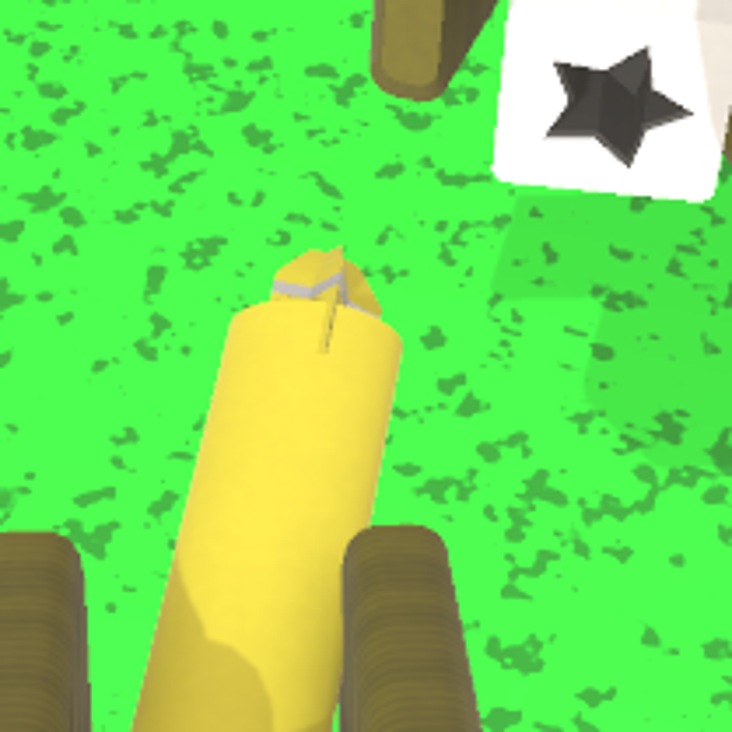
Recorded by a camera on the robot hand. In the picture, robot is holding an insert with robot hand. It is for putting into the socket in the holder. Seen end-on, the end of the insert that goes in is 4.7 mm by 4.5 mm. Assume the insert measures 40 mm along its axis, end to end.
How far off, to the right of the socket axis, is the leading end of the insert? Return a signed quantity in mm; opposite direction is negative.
-10.9

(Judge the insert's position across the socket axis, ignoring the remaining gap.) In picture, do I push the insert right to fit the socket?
Yes

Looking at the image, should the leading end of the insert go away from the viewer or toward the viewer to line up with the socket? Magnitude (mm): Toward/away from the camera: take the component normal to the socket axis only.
toward, 3.6 mm

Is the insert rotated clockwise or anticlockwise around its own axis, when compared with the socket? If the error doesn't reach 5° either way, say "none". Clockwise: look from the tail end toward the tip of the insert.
none

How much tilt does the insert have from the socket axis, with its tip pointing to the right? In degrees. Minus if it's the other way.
0

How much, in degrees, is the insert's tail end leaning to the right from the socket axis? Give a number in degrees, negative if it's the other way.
0
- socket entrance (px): x=613, y=106
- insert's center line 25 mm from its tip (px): x=233, y=720
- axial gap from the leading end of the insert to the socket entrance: 8.4 mm
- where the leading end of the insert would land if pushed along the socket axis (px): x=357, y=137
